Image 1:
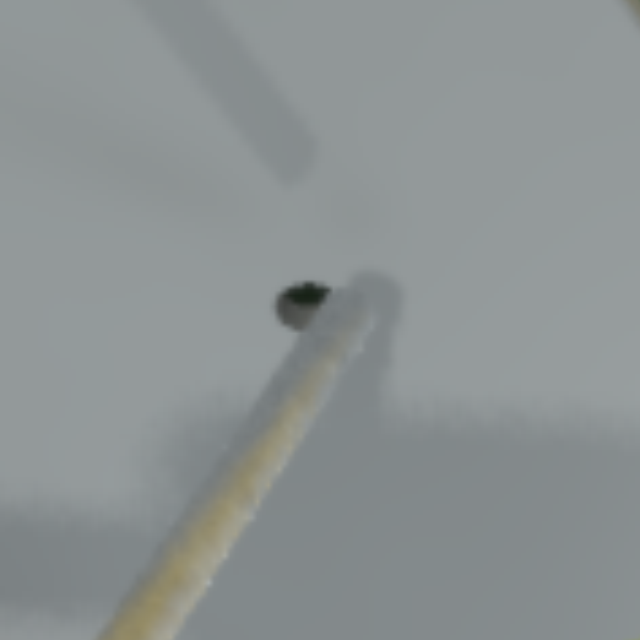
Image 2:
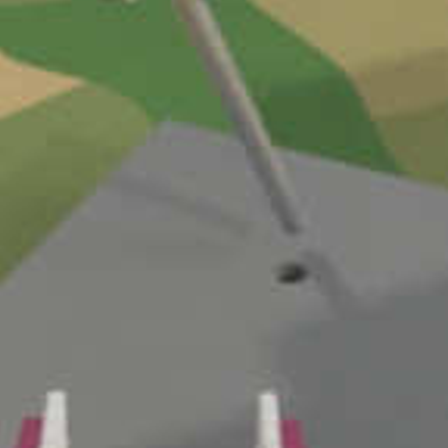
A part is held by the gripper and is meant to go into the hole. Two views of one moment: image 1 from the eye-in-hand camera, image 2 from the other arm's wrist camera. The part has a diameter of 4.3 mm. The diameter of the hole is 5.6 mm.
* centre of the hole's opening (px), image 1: (309, 308)
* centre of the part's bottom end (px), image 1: (350, 310)
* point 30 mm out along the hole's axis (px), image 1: (283, 596)
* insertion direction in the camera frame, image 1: [0.16, -0.78, 0.61]
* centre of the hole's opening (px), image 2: (290, 273)
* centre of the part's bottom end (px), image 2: (295, 225)
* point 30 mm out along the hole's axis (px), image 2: (292, 120)
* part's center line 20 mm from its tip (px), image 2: (254, 139)
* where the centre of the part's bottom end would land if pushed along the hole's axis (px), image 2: (294, 251)
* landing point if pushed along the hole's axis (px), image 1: (353, 262)
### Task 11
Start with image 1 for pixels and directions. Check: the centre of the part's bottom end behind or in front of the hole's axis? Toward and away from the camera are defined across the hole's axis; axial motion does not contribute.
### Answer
in front
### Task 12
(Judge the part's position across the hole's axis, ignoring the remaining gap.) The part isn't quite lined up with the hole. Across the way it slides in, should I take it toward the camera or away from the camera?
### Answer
away
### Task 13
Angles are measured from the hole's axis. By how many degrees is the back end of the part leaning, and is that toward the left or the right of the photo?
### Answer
20°, toward the left.
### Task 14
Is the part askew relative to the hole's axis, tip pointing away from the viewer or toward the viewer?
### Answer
away
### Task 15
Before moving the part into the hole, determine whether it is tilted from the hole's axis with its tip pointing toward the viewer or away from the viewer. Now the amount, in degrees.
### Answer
2° away
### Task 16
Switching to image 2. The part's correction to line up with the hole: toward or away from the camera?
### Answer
Toward
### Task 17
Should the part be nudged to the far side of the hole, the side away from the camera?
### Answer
No
